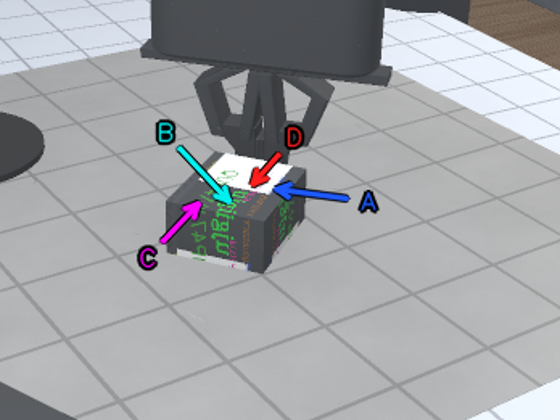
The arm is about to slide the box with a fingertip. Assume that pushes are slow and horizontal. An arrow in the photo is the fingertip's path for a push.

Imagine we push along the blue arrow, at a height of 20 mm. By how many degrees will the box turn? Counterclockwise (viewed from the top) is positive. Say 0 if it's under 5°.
26

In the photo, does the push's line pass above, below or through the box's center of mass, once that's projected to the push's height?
Above it

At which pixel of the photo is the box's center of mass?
[238, 210]

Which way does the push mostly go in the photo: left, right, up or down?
left
